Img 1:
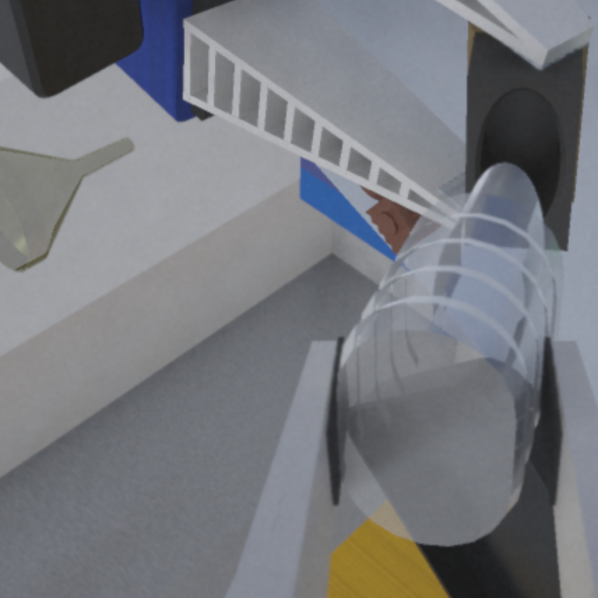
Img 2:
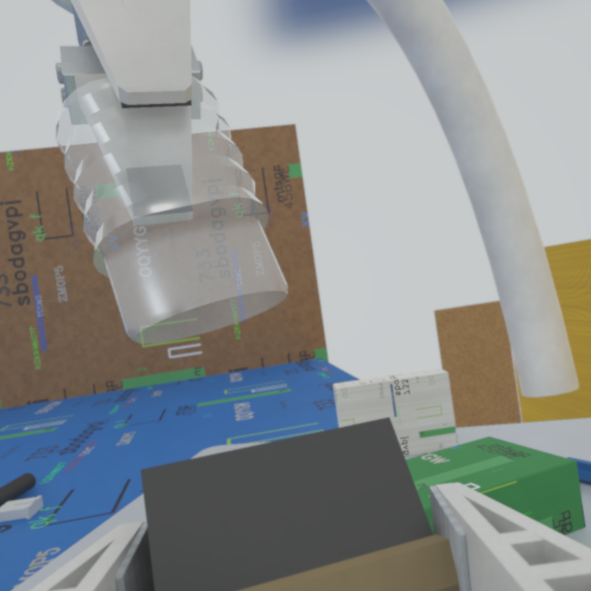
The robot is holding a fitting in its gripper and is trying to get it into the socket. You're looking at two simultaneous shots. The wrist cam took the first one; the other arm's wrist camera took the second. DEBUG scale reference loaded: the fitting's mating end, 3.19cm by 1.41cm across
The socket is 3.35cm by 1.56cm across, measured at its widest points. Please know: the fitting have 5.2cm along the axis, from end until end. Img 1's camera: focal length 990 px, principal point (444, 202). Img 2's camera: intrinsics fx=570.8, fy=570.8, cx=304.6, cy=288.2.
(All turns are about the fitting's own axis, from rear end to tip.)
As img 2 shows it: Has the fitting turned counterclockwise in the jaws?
Yes
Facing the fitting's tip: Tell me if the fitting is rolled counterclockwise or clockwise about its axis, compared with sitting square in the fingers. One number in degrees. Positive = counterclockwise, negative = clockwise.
1.6
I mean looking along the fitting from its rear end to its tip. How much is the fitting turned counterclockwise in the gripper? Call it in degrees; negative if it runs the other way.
-1.6
